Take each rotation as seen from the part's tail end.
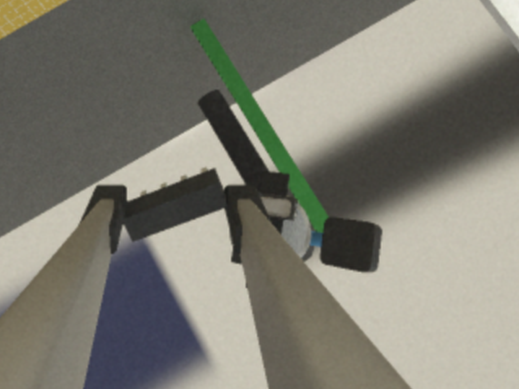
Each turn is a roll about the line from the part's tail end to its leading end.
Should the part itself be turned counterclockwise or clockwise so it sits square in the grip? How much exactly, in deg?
23 degrees clockwise
